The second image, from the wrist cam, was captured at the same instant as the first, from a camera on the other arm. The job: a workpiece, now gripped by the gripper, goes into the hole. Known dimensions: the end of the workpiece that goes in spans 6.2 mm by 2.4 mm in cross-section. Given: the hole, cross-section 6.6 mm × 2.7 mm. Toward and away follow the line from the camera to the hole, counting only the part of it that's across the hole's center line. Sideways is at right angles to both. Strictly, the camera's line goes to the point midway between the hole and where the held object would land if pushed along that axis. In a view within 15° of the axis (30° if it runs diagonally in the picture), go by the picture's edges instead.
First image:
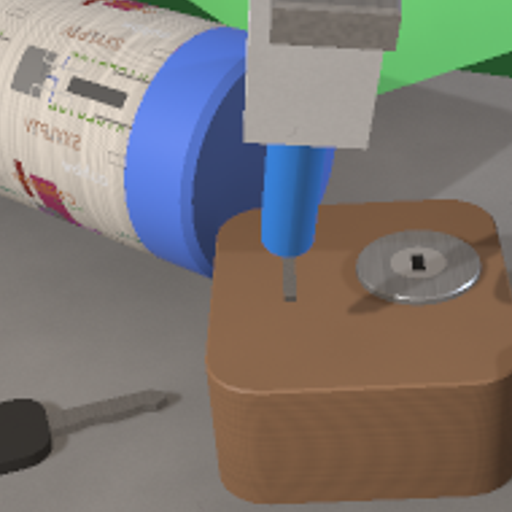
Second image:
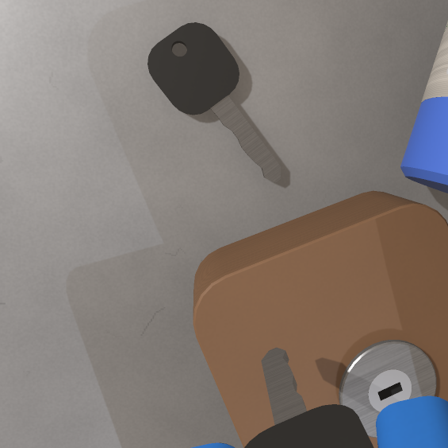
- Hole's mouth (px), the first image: (418, 262)
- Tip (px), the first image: (290, 299)
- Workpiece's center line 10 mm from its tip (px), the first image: (288, 258)
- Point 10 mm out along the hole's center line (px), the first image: (418, 223)
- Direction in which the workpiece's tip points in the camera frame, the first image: [0.02, 0.78, 0.62]
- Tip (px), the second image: (274, 353)
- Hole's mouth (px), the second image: (390, 391)
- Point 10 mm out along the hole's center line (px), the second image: (405, 411)
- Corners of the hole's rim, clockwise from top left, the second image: (377, 392), (399, 381), (402, 390), (380, 400)
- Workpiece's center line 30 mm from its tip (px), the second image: (297, 435)
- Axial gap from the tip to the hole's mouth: 8.9 mm
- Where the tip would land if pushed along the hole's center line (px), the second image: (269, 337)
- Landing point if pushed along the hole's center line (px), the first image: (292, 334)
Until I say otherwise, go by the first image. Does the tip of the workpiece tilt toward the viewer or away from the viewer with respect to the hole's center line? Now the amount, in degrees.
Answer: Away, 1.9°
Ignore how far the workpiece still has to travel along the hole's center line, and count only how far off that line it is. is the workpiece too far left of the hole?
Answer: yes
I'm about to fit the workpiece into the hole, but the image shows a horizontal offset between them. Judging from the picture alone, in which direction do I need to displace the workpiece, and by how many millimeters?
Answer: Right, 27.0 mm.
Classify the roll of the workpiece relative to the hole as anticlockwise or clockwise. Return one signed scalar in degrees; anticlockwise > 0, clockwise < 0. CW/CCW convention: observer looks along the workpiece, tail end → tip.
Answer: 0.0
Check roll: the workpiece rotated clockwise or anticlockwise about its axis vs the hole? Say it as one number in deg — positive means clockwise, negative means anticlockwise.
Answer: 0.0
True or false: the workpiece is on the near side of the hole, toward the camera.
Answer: True
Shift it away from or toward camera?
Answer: Away
